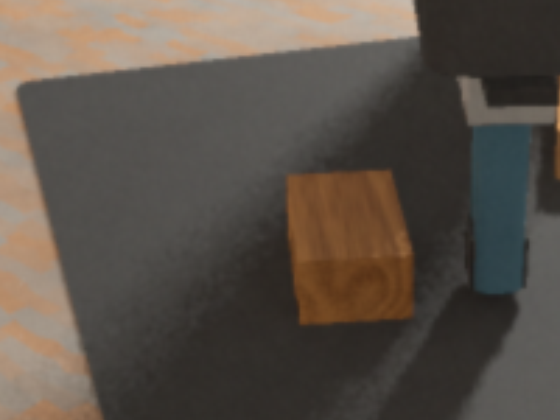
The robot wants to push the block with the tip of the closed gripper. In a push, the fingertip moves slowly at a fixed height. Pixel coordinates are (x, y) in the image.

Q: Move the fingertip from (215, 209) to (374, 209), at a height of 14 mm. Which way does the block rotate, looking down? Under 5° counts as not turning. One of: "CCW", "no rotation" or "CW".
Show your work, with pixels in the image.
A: In the image, it goes mostly right.
The center of mass is at (347, 243).
The push's line passes above the center of mass.
Pushing right, above the center of mass, turns it clockwise.
Answer: CW
